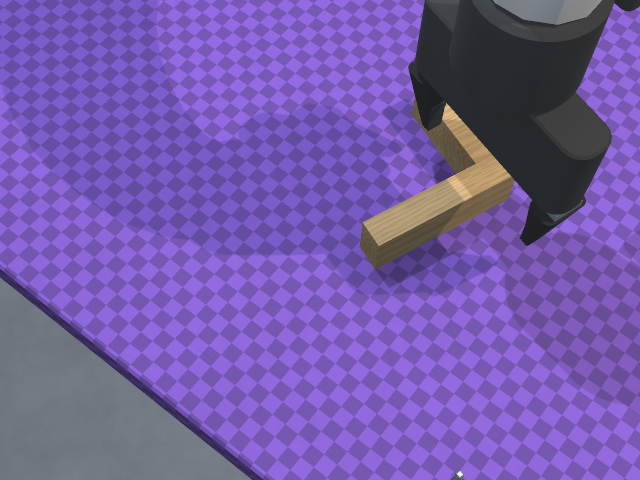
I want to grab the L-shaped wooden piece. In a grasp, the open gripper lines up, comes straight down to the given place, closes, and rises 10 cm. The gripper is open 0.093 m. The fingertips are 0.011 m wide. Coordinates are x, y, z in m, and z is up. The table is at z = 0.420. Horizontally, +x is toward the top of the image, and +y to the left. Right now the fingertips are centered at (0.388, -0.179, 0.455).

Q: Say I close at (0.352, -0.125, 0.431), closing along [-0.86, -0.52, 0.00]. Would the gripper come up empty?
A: No.
